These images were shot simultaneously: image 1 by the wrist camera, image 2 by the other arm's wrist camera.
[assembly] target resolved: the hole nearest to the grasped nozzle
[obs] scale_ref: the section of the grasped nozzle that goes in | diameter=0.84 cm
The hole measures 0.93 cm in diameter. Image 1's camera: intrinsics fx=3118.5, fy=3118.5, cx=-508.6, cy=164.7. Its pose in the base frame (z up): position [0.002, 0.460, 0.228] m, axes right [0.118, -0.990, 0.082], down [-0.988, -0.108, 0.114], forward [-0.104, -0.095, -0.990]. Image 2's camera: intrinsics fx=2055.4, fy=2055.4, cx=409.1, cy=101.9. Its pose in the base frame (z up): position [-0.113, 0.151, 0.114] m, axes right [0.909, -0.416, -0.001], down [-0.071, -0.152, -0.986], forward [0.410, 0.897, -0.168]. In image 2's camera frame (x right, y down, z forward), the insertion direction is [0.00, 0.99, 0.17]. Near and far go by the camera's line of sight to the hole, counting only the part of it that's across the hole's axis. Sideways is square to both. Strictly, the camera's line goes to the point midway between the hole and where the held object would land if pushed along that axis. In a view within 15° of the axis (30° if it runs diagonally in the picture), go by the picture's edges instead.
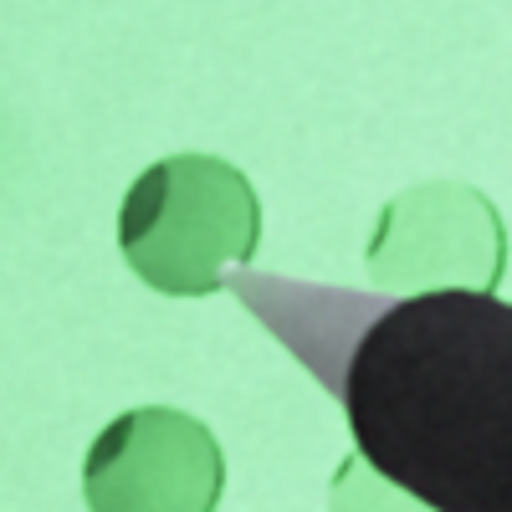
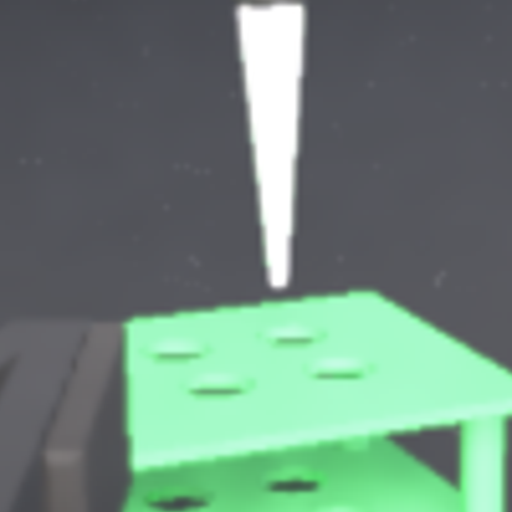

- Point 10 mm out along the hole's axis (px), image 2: (291, 262)
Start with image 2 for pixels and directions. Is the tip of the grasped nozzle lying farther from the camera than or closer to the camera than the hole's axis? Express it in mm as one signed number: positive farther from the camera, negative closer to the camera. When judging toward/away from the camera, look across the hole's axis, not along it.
-1
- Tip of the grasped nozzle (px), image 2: (278, 282)
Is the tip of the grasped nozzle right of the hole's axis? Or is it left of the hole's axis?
Left
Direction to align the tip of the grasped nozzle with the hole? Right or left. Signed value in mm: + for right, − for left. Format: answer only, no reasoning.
+2
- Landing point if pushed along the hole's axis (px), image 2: (279, 338)
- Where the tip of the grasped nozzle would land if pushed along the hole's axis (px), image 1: (192, 257)
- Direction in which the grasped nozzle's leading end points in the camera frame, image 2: [0.02, 0.99, 0.14]
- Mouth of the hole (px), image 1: (189, 225)
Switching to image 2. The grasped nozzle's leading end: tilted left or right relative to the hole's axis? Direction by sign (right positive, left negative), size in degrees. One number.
+1.0
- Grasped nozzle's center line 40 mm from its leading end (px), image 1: (468, 403)
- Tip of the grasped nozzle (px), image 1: (230, 275)
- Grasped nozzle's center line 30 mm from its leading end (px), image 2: (271, 55)
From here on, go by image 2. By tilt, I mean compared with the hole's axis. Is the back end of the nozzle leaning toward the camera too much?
No
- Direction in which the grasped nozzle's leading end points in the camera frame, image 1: [-0.05, -0.12, 0.99]
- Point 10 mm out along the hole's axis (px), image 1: (240, 247)
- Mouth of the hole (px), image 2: (292, 335)
